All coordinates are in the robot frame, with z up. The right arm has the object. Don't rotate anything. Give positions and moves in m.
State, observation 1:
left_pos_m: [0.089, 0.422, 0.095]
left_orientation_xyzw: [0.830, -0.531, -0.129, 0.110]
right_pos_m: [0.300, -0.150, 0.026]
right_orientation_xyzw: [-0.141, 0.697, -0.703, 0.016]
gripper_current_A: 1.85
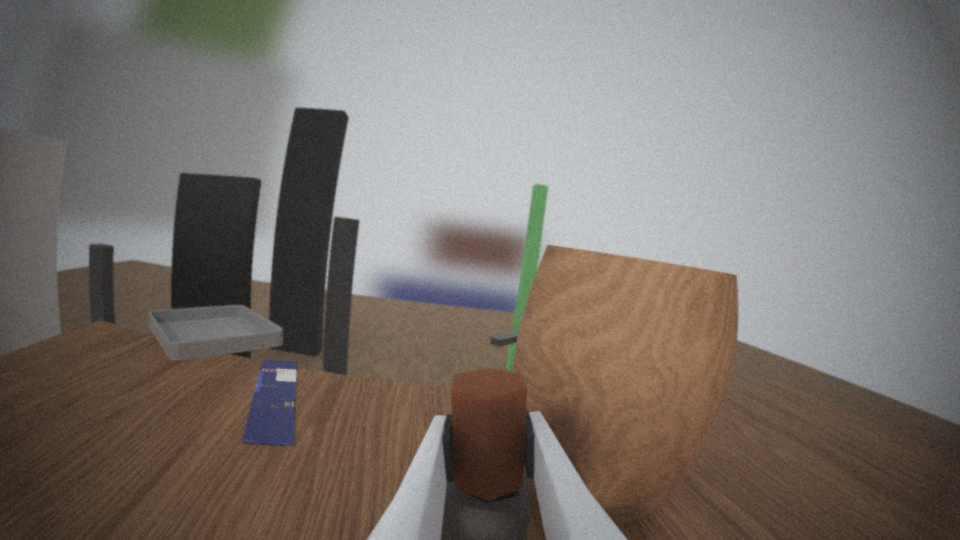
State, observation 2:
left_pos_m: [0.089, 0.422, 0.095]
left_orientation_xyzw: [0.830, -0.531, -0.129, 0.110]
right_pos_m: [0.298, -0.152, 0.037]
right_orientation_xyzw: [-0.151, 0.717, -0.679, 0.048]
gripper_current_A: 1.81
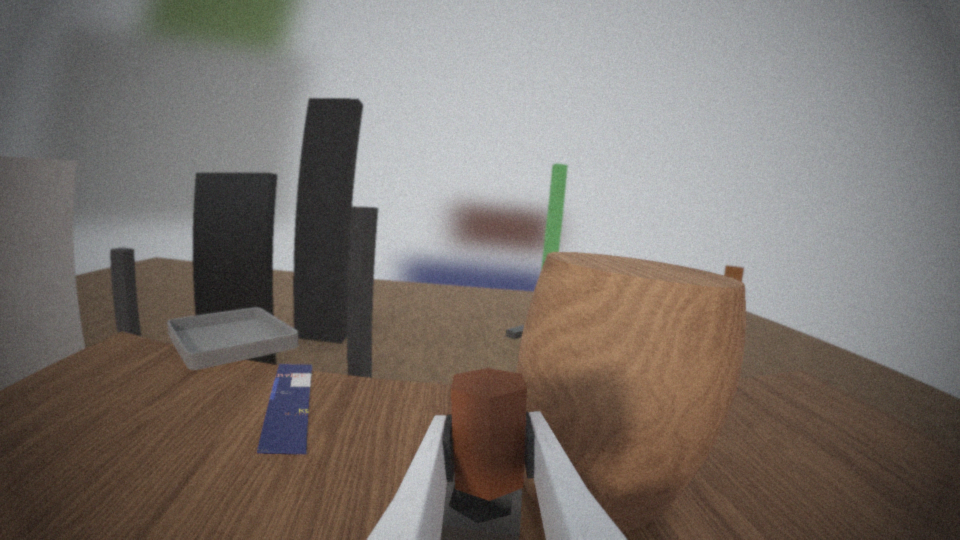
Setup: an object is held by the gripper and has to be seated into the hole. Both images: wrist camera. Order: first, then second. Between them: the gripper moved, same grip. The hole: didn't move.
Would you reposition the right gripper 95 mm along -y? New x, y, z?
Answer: [0.298, -0.247, 0.037]
